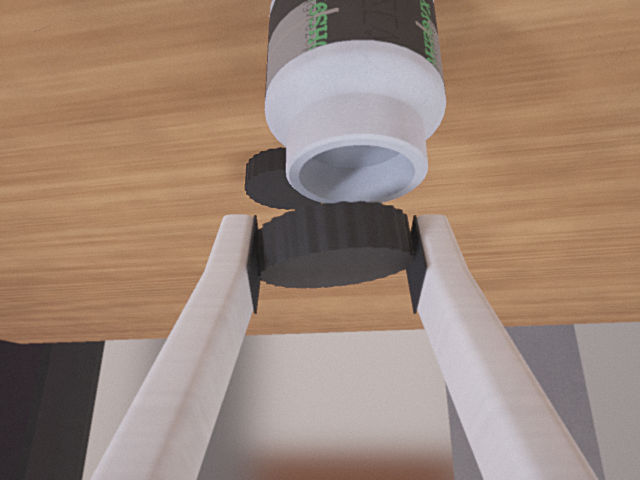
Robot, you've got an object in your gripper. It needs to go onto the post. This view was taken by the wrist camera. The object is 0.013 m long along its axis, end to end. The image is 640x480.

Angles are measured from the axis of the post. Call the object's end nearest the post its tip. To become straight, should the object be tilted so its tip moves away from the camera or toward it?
It should be tilted so its tip moves away from the camera.
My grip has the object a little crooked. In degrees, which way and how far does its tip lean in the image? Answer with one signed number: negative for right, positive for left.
6°
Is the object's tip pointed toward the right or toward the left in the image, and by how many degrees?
Toward the left, 6°
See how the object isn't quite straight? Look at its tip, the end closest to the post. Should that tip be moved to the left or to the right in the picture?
Right
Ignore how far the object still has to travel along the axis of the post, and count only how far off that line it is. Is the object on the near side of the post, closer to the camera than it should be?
No
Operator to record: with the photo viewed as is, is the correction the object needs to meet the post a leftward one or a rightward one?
Rightward
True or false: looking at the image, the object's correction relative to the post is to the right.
True
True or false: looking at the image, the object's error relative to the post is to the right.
False
